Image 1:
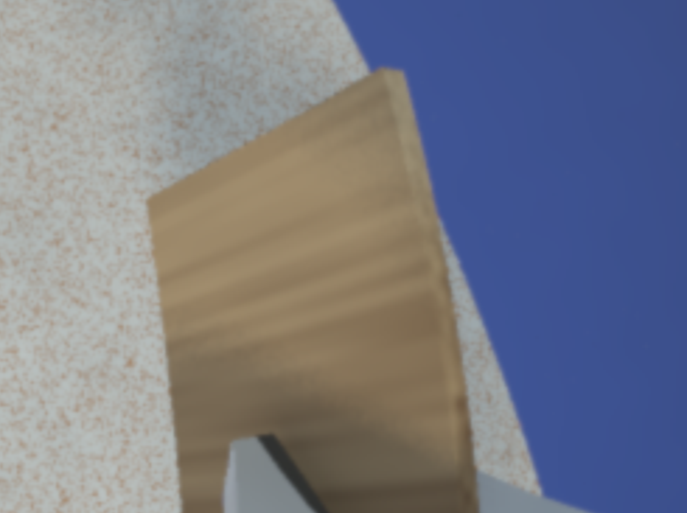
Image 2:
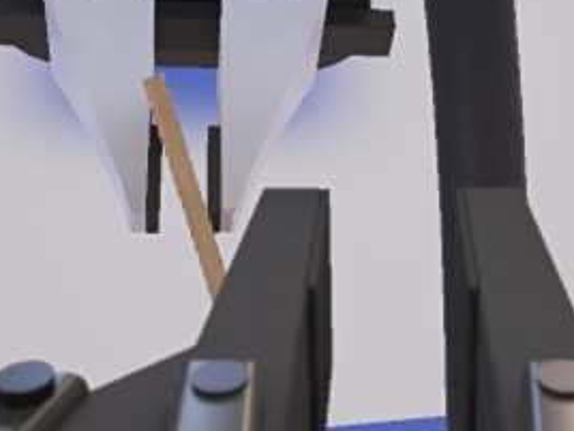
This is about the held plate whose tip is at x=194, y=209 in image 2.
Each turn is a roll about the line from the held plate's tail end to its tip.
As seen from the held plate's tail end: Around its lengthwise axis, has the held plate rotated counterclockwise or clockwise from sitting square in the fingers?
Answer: Clockwise
